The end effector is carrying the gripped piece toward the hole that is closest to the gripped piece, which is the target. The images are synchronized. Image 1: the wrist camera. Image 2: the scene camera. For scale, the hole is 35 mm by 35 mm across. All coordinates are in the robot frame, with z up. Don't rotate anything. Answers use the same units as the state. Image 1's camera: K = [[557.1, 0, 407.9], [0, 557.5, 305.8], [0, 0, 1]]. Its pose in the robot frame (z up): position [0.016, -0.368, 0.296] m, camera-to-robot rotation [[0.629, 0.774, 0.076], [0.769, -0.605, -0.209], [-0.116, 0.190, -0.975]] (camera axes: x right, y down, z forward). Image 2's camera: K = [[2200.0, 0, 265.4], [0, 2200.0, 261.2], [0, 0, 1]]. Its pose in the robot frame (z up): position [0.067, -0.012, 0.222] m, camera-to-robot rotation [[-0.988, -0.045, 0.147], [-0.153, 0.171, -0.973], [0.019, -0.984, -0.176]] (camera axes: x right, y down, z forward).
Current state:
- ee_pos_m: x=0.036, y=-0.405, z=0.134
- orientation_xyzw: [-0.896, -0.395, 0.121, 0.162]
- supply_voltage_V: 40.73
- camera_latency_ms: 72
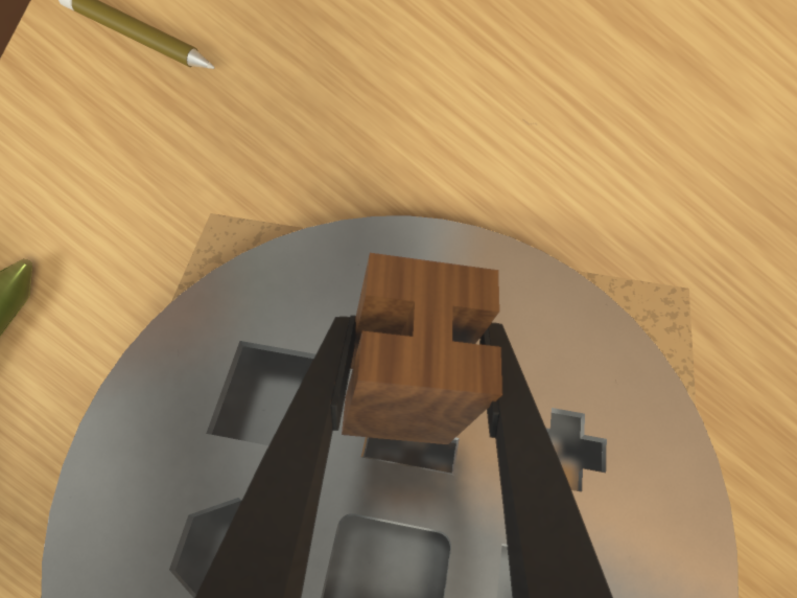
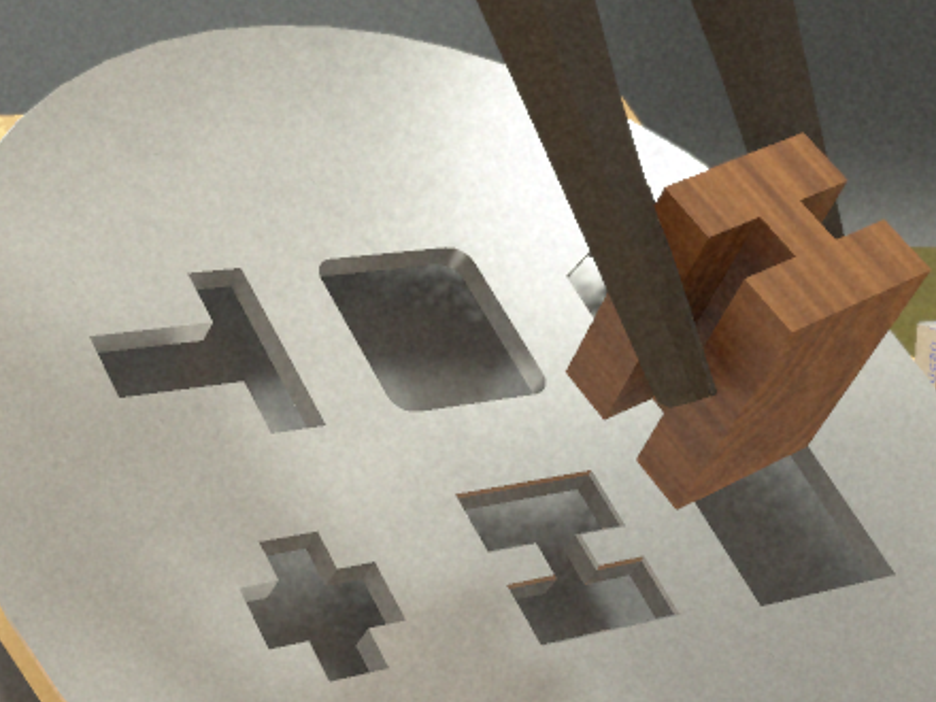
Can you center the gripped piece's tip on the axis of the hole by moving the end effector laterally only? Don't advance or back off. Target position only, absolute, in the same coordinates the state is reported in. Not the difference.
x=0.039, y=-0.399, z=0.132
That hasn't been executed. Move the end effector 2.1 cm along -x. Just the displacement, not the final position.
x=-0.021, y=0.000, z=0.000
